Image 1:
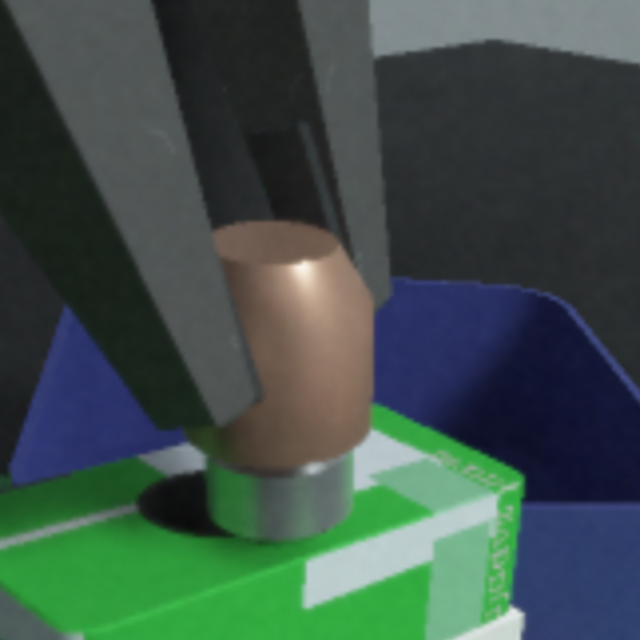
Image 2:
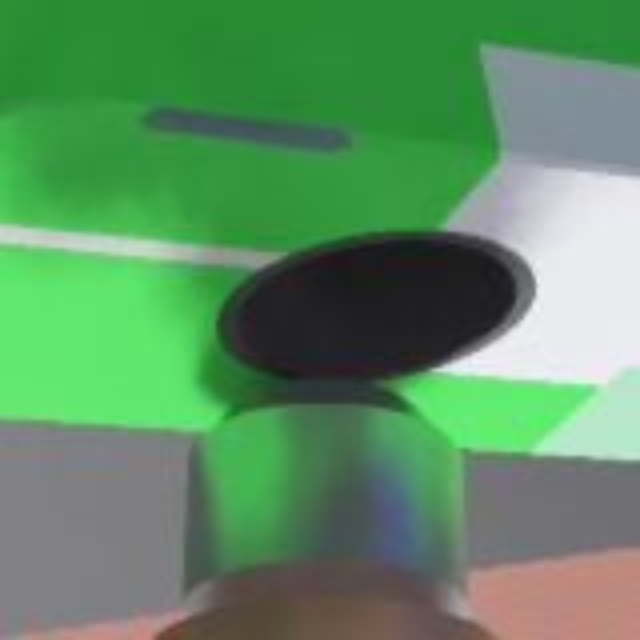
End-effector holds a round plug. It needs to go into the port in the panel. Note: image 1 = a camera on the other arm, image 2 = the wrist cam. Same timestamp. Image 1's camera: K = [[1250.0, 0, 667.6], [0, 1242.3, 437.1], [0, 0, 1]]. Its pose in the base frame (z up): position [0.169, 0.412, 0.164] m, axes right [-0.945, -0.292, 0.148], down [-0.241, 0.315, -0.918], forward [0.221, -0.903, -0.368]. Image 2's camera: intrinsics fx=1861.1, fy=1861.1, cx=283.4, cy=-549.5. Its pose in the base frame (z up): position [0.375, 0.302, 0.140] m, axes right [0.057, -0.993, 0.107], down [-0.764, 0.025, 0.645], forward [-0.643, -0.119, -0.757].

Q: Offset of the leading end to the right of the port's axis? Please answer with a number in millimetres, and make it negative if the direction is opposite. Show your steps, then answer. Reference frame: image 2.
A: Leading end at (324, 419), port at (377, 310)
Gap along the axis ≈ 1.8 mm
Pushed straight in, it lands at (320, 391)
Its miss has a component of 66.4 px to the left
Scale that way ≈ 15.48 px/mm
Offset = 66.4 / 15.48 = 4.3 mm
So: -4.3
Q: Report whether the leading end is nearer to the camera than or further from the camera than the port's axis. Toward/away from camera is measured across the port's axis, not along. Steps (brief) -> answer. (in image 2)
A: Image 2: leading end at (324, 419), port at (377, 310)
Image 1: leading end at (282, 519), port at (220, 501)
Let g be the gap along the axis, d the offset away from image 2's camera, and s the offset to the right in image 2
s ≈ -4.3 mm
In image 2 it looks 5.9 mm out along the axis: 0.91 g + 0.41 d + 0.01 s = 5.9
In image 1 it looks 7.5 mm across the axis (right is positive): 0.89 d + 0.45 s = 7.5
Solving: g = 1.8 mm, d = 10.6 mm
So: further
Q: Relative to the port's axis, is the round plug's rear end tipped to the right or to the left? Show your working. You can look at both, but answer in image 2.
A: Leading end at (324, 419)
10 mm back along its center line: (325, 588)
If it were straight, that would be at (344, 587)
The difference has a component of 18.6 px to the left
At about 16.24 px/mm, that's 18.6 / 16.24 = 1.1 mm
Its rear end leans asin(1.1 / 10) = 6° that way, so its leading end points to the right
So: left
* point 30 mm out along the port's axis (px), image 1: (224, 282)
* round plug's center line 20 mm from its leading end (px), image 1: (277, 378)
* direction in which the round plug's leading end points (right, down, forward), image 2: [0.01, -0.65, 0.76]
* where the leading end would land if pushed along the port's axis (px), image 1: (282, 531)
